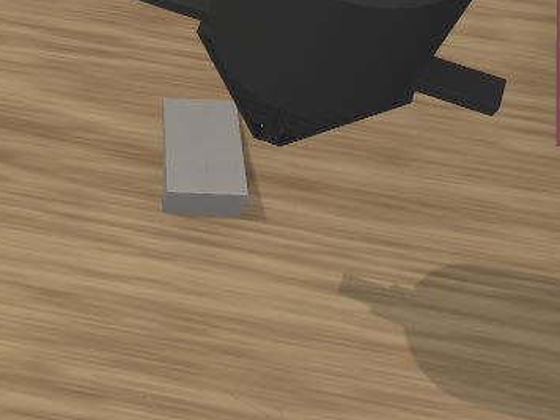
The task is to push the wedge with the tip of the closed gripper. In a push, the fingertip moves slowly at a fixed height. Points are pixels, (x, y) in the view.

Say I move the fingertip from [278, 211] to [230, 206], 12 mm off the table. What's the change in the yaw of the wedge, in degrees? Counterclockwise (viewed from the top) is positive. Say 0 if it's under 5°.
-19

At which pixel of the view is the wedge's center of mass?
[202, 164]

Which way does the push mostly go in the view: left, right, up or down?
left
